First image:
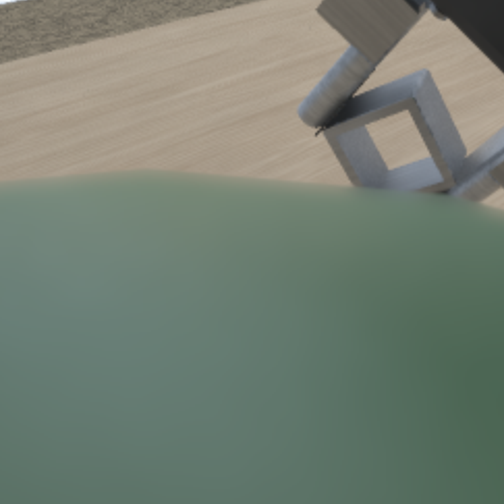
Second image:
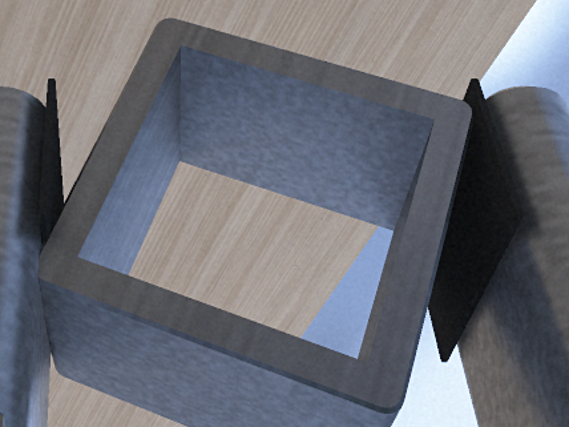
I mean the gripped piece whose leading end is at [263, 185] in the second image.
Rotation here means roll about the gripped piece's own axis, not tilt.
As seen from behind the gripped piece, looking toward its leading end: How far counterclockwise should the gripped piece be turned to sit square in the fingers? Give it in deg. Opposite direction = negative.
-23
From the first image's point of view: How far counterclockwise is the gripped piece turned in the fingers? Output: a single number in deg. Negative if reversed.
-23
